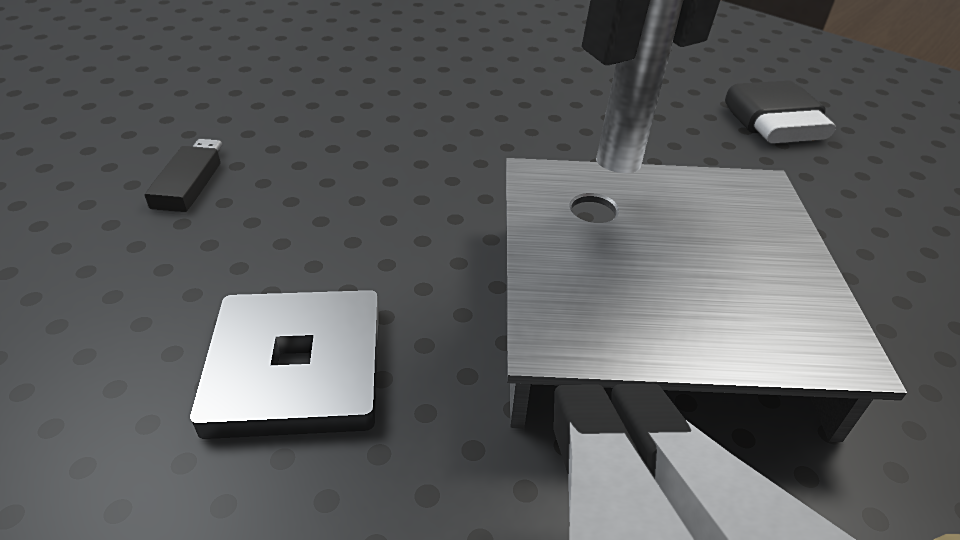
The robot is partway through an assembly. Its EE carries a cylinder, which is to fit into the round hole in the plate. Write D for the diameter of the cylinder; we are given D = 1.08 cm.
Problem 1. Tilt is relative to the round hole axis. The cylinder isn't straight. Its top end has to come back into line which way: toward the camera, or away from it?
toward

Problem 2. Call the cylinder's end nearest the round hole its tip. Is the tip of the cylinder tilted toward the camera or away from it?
toward

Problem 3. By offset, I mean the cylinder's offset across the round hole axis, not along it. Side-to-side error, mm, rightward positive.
3.6 mm

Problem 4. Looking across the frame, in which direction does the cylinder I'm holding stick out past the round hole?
To the right.

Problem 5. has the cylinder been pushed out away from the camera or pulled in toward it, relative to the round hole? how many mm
pushed out away from the camera, 3.3 mm
